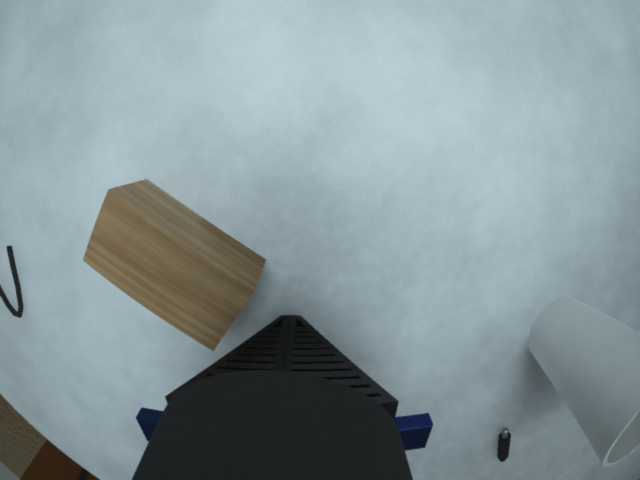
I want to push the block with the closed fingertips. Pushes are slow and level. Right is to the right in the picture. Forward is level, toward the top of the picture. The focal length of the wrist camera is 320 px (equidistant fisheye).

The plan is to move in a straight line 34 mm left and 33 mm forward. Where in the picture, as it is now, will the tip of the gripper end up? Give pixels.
(215, 259)

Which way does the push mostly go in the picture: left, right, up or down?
left

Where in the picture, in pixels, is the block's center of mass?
(174, 260)

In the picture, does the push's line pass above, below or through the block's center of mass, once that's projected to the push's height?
Above it

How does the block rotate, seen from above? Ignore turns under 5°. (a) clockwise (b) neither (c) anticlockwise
c

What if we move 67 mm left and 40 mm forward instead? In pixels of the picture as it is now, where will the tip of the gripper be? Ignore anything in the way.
(150, 245)

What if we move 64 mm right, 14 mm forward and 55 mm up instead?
(469, 358)

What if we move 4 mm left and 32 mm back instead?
(286, 371)

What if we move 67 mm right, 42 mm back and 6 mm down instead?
(409, 372)

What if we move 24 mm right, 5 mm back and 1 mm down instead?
(338, 327)

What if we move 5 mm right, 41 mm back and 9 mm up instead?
(303, 393)
